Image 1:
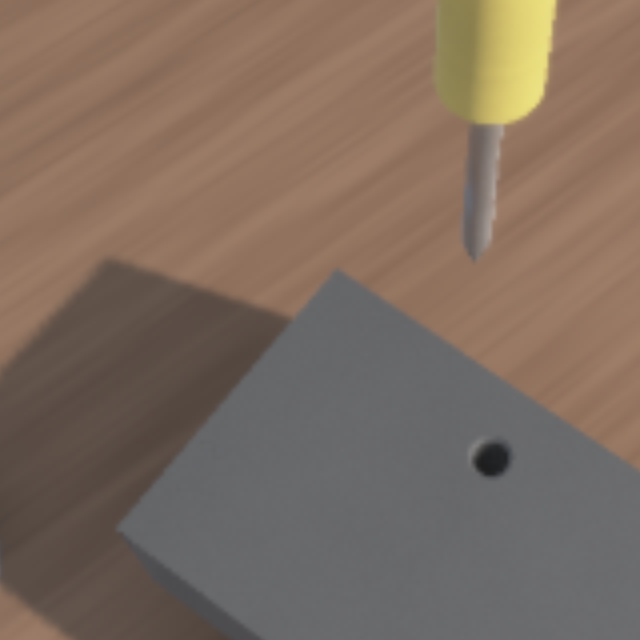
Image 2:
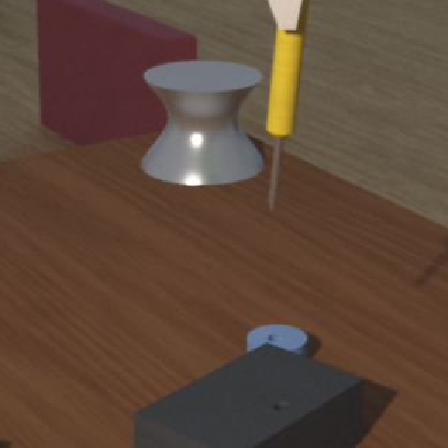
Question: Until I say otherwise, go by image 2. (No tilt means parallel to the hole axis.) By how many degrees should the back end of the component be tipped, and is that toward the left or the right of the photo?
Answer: 5°, toward the left.
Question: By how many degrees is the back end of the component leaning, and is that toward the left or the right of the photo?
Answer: 5°, toward the right.
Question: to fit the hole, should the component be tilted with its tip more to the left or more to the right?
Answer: right
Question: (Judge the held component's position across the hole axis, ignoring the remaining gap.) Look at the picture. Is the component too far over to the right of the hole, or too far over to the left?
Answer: left
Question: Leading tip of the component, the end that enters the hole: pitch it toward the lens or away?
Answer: Toward the lens
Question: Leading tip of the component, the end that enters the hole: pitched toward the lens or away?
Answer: Away
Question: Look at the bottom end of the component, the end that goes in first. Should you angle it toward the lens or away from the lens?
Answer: toward
